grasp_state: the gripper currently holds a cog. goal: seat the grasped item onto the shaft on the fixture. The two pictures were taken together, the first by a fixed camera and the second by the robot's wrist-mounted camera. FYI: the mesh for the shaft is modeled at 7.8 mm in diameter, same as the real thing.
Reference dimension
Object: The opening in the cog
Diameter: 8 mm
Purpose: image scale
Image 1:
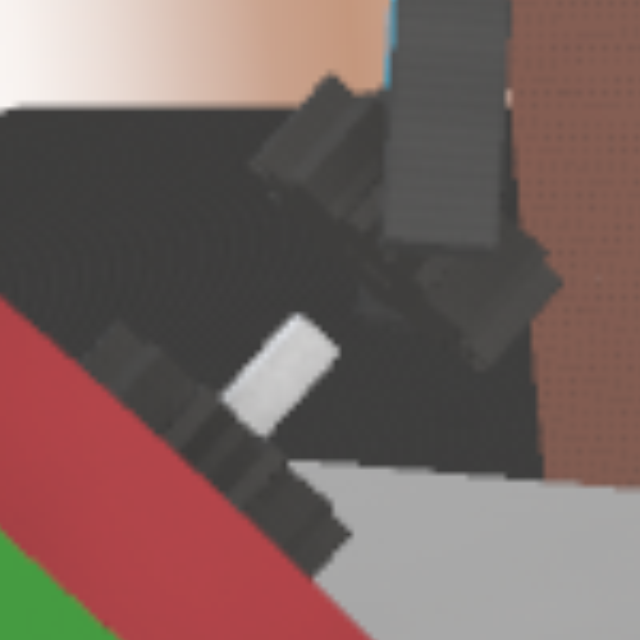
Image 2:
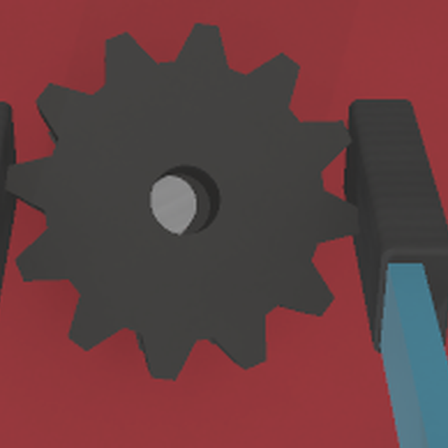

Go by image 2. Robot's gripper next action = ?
Swing the cog's tail end 2 degrees left, pivoting on its leading end. Shift the cog 1.2 mm left and 0.8 mm up in the image. Then push it straight on.
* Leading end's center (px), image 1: (367, 266)
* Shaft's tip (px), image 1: (316, 334)
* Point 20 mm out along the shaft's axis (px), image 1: (418, 220)
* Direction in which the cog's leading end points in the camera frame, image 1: [-0.66, 0.75, -0.08]
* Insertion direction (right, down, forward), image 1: [-0.66, 0.74, -0.12]
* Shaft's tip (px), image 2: (167, 204)
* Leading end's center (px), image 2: (178, 206)
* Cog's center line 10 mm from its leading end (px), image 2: (183, 201)
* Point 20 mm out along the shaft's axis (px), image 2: (169, 195)
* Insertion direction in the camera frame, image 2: [-0.04, 0.08, 1.00]
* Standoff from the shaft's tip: 10.8 mm
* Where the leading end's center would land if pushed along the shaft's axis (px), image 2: (176, 210)
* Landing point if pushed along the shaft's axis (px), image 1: (312, 328)
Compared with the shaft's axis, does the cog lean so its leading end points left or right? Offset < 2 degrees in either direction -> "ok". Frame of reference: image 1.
ok
